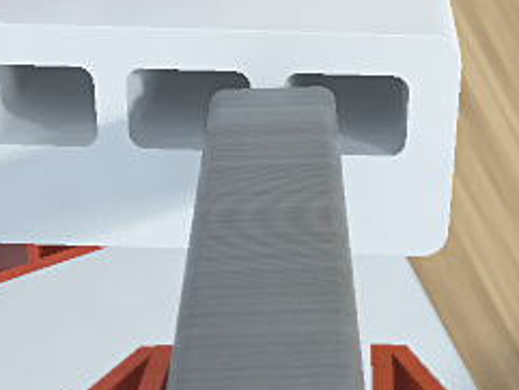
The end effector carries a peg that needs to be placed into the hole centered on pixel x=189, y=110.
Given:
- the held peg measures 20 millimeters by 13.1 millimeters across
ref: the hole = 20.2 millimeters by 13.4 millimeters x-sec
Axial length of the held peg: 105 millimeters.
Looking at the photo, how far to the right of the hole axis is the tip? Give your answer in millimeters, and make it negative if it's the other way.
+14
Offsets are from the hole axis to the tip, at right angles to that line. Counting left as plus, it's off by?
-14 mm
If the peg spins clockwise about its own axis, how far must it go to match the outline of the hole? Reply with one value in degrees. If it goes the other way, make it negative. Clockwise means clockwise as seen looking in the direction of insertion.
+2
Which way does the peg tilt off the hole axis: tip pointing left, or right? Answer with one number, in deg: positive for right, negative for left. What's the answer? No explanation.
-3
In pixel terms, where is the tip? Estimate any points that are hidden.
(273, 125)
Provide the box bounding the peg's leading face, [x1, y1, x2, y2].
[217, 91, 328, 158]
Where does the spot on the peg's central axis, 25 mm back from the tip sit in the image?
(272, 184)
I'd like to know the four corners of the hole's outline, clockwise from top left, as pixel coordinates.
(124, 67), (251, 71), (251, 152), (129, 148)
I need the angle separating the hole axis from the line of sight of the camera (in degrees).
20°
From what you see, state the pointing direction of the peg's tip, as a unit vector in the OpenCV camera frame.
[-0.02, -0.54, 0.84]
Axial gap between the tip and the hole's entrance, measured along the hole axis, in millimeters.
1 mm
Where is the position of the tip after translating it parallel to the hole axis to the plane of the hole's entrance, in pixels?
(273, 123)
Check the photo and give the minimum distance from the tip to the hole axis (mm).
14 mm
